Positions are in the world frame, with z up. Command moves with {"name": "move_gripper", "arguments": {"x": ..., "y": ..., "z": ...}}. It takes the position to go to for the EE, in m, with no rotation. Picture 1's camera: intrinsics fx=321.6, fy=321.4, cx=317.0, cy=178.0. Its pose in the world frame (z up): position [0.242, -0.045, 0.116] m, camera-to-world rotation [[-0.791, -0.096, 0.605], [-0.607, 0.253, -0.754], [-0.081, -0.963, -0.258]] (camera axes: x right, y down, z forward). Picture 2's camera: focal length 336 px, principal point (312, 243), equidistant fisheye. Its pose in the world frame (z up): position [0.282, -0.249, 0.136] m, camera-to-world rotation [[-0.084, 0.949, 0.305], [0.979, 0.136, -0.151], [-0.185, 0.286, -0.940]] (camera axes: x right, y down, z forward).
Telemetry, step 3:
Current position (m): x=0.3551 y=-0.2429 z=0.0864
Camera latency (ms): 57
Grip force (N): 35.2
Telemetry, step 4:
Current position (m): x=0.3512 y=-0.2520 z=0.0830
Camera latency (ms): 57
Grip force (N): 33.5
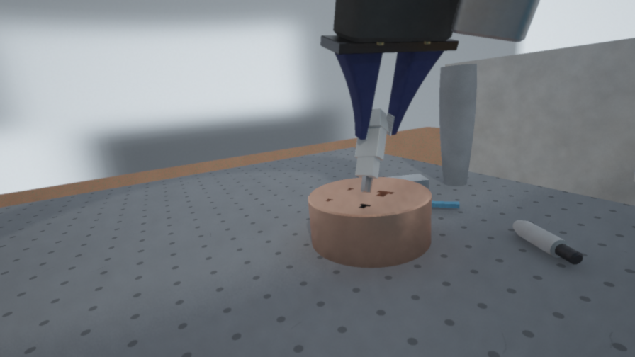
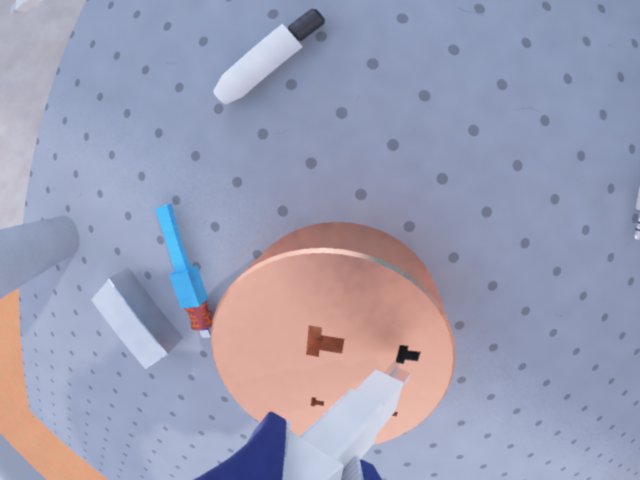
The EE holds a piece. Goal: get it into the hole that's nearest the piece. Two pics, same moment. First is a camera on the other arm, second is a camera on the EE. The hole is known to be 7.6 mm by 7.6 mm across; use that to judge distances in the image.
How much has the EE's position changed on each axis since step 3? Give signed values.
x=-0.0039 y=-0.0091 z=-0.0034

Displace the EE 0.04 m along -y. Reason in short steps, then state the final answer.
Now at x=0.3512 y=-0.2520 z=0.0830
Move by x=0.0000 y=-0.0400 z=0.0000
x: 0.3512 + 0.0000 = 0.3512
y: -0.2520 - 0.0400 = -0.2920
z: 0.0830 + 0.0000 = 0.0830
Answer: {"name": "move_gripper", "arguments": {"x": 0.3512, "y": -0.2920, "z": 0.0830}}

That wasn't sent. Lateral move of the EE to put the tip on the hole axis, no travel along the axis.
{"name": "move_gripper", "arguments": {"x": 0.3507, "y": -0.2491, "z": 0.0830}}
